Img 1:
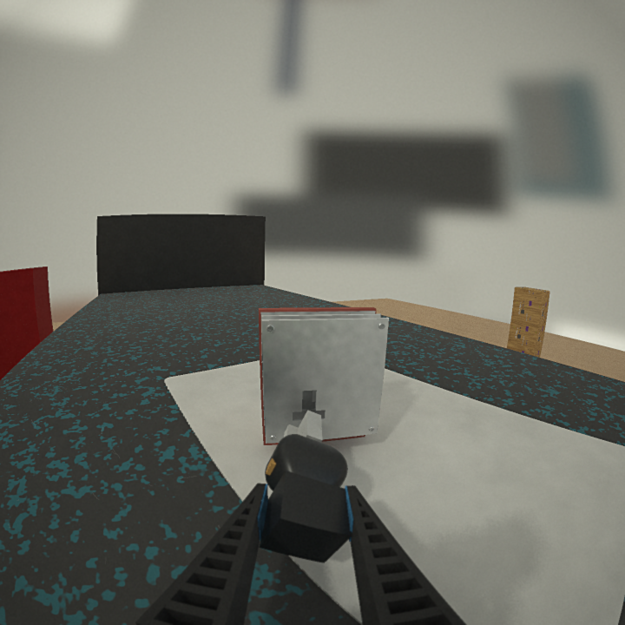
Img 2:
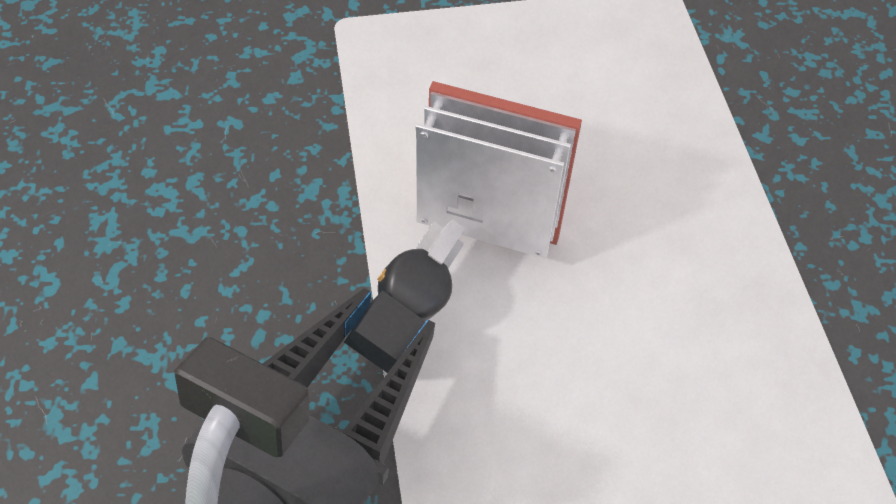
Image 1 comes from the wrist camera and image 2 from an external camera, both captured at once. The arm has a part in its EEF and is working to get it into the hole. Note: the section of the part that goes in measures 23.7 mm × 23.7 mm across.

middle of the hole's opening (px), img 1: (309, 405)
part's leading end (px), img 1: (307, 425)
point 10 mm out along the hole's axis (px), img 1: (311, 412)
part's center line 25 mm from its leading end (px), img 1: (306, 447)
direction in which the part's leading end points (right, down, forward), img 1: [0.00, -0.22, 0.97]
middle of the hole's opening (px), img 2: (465, 206)
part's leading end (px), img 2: (451, 229)
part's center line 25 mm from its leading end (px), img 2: (432, 259)
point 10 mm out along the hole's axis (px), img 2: (460, 219)
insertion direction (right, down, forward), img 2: [0.32, -0.78, 0.53]
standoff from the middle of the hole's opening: 14.2 mm
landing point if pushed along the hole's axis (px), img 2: (459, 212)
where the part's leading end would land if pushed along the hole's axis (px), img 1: (303, 414)

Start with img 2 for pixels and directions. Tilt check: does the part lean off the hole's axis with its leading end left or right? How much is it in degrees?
10 degrees right

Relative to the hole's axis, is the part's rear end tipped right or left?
left

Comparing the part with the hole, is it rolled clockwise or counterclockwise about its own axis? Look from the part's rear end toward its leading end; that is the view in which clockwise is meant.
clockwise

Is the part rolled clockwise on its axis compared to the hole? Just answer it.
yes

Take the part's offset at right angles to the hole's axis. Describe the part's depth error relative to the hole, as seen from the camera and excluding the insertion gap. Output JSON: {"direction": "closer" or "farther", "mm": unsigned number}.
{"direction": "farther", "mm": 8.2}

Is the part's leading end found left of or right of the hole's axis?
left

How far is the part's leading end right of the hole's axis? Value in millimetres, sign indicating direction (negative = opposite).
-2.1

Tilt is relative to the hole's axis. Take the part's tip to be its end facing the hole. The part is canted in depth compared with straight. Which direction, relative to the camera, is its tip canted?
Toward the camera

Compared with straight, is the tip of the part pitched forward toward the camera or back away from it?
The tip is pitched forward toward the camera.
